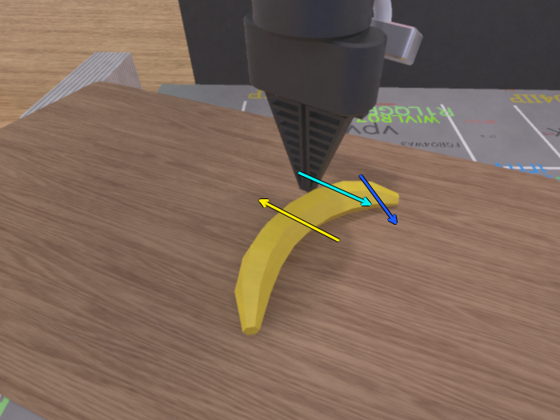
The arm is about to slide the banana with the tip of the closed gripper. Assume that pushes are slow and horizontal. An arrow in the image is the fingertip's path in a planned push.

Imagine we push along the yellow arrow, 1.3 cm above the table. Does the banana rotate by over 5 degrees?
Yes
